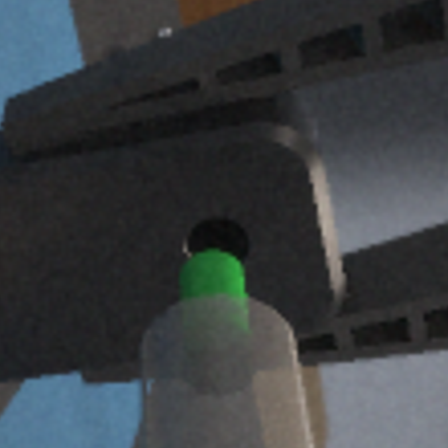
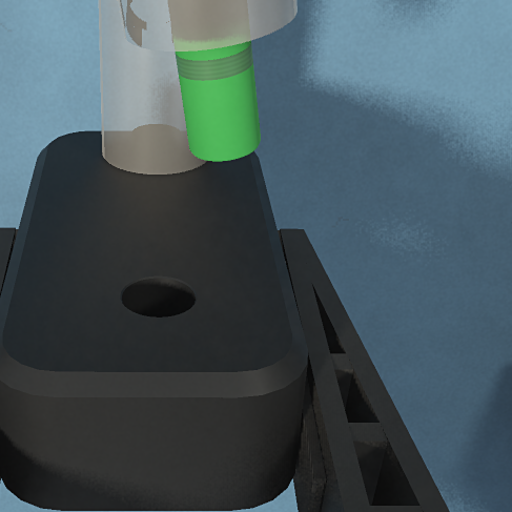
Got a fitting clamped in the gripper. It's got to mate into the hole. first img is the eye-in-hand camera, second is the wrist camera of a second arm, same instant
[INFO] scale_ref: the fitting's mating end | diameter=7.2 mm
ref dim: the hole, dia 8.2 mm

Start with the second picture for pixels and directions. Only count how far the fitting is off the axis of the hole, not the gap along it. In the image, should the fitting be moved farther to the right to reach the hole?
No
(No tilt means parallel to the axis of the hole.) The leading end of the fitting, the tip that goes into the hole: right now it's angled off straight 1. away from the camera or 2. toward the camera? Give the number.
1
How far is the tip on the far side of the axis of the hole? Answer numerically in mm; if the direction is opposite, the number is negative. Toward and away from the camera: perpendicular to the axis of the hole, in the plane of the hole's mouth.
-1
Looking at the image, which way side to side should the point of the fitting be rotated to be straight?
Left
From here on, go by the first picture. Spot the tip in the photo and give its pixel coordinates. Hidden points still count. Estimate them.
(211, 274)
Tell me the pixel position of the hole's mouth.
(217, 245)
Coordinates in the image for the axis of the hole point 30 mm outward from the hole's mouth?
(214, 381)
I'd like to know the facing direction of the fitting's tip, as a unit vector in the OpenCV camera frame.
[-0.11, -0.47, 0.88]
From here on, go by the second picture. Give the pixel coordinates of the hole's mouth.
(158, 295)
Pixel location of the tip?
(225, 145)
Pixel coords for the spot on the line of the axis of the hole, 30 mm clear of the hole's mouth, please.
(161, 25)
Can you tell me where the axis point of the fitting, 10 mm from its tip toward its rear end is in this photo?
(213, 49)
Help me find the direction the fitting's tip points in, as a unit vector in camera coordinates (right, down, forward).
[0.15, 0.83, 0.53]
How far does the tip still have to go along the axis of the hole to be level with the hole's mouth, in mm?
18 mm
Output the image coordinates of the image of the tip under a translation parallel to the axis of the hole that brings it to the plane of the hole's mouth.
(217, 300)
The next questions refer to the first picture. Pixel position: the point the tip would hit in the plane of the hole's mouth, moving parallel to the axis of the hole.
(214, 201)
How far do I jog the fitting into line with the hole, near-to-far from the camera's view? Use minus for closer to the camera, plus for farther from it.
+6 mm
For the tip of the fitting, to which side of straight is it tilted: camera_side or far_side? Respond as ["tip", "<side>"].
["tip", "camera_side"]
